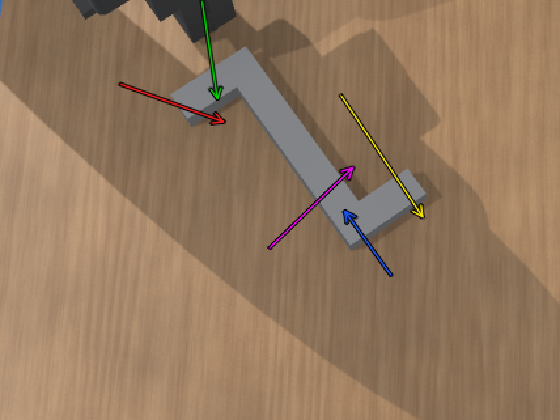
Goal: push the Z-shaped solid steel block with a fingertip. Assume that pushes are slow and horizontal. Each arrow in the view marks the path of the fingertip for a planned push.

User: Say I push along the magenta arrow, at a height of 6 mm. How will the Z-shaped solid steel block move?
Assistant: It slides, and turns counterclockwise by about 30° (seen from above).
